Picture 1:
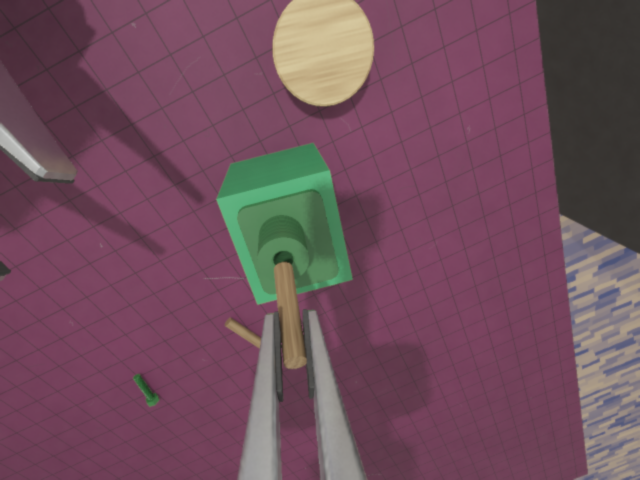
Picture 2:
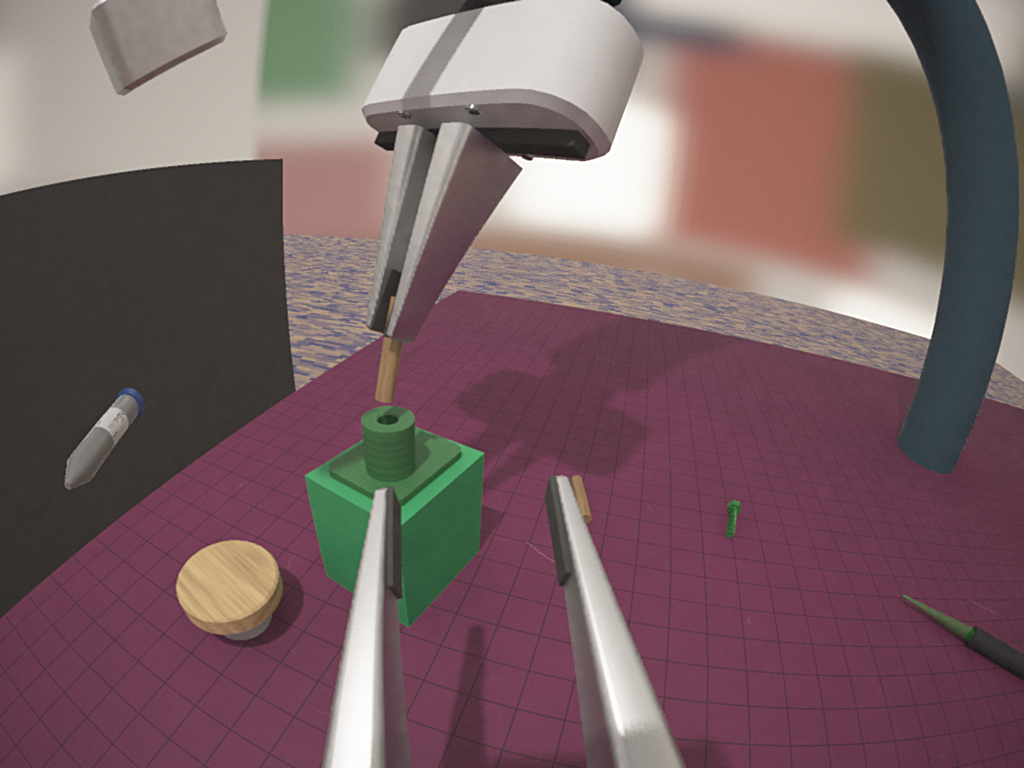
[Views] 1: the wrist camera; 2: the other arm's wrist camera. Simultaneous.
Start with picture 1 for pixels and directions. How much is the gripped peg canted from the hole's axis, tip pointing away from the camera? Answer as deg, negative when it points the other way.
-15

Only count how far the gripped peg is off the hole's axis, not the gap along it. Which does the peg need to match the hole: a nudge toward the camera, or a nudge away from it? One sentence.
It needs a nudge away from the camera.

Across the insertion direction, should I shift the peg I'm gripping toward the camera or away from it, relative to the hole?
I should shift it away from the camera.

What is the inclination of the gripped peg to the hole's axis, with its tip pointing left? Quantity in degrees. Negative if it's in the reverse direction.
2

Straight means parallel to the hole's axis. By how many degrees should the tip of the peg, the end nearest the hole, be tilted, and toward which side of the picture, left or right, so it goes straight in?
2° to the right
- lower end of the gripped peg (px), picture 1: [283, 269]
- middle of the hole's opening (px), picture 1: [283, 260]
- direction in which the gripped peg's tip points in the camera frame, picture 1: [-0.17, -0.66, 0.73]
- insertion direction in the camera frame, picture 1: [-0.13, -0.45, 0.88]
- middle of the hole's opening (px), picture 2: [387, 418]
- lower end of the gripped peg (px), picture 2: [384, 399]
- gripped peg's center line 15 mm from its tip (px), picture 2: [390, 358]
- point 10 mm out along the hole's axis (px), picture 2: [386, 394]
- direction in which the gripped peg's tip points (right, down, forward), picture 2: [-0.21, 0.96, 0.20]
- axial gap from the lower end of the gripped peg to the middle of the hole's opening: 8.4 mm
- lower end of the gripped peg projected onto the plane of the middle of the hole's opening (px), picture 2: [385, 420]
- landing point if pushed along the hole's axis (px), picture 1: [282, 257]
